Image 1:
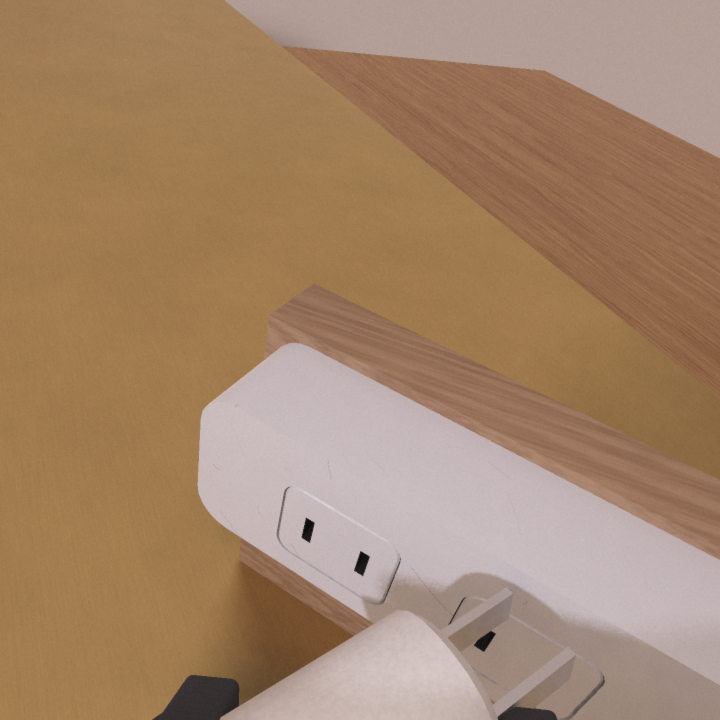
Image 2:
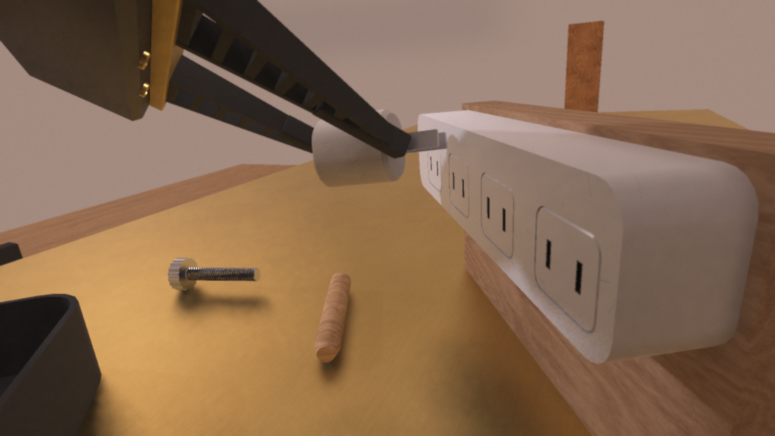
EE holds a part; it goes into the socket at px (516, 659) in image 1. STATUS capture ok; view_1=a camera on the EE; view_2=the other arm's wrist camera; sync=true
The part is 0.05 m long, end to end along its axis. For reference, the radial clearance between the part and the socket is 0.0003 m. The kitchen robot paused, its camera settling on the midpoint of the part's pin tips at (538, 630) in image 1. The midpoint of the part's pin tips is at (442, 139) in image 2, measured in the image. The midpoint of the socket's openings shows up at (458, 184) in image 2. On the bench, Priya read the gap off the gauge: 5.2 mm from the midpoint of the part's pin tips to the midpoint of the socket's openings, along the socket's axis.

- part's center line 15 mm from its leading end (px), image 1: (467, 682)
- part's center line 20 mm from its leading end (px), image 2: (392, 145)
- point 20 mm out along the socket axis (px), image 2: (406, 190)
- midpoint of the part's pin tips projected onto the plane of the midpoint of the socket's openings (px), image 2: (456, 137)
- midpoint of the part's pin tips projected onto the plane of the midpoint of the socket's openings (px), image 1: (546, 605)
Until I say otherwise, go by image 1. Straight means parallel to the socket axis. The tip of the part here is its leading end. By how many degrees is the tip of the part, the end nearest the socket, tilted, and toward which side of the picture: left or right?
28° to the right
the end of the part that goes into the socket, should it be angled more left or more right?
left
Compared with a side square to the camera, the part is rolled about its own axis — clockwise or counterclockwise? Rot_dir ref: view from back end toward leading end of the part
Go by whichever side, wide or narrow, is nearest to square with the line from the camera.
counterclockwise
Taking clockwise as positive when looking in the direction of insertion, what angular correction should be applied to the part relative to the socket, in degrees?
14°
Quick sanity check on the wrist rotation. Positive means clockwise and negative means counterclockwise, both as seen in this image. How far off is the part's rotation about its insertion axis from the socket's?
-14°
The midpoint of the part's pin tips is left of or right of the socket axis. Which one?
right
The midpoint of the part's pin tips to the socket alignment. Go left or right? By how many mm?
2 mm left
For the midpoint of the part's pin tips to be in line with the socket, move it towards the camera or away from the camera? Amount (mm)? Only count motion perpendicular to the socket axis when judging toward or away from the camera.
18 mm away
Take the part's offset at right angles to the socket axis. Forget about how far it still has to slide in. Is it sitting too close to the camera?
Yes
